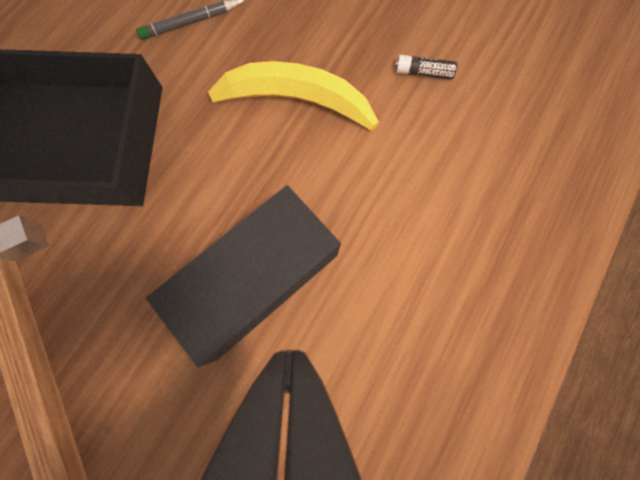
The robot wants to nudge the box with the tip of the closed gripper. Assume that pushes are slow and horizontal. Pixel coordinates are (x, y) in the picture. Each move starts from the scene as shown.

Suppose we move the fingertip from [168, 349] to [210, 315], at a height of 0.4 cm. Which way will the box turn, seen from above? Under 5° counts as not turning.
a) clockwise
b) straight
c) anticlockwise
b

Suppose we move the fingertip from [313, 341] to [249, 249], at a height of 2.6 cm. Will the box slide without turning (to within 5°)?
No

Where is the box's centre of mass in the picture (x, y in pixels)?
[251, 274]

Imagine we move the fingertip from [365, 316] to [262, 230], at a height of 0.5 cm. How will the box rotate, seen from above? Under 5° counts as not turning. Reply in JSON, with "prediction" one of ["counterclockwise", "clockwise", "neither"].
{"prediction": "counterclockwise"}

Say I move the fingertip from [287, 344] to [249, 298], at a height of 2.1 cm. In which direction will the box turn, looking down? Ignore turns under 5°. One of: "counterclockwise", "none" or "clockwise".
clockwise

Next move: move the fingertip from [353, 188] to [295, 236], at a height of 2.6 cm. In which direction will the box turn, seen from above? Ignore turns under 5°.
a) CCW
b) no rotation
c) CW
b
